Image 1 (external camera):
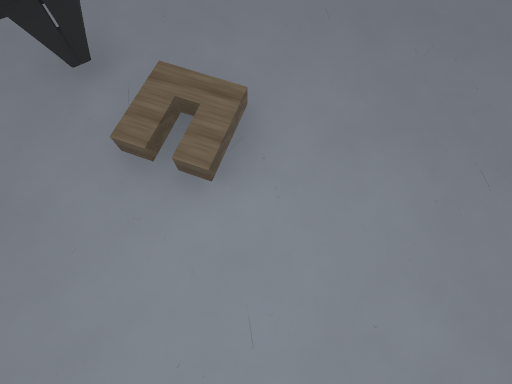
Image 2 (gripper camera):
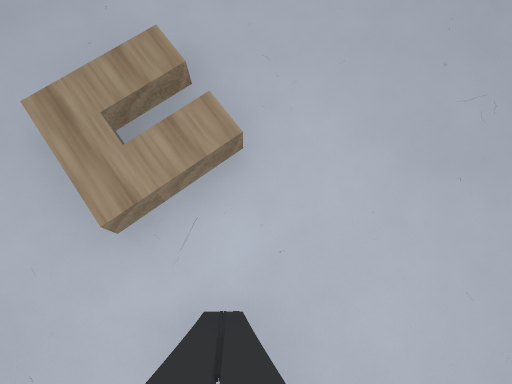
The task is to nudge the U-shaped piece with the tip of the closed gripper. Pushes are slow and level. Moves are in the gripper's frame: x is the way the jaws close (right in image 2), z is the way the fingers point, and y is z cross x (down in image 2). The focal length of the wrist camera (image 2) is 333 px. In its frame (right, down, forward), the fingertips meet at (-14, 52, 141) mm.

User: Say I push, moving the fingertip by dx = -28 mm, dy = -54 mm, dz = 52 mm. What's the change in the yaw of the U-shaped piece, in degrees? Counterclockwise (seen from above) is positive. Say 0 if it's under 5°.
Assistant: 6

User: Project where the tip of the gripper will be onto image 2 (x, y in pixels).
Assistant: (169, 149)

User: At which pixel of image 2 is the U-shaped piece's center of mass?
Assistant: (132, 129)

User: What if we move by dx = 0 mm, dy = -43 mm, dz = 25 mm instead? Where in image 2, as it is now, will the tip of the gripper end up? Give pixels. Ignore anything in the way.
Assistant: (224, 196)

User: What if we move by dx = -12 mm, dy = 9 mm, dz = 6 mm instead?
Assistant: (198, 318)

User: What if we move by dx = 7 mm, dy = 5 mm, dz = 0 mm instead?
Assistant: (240, 322)
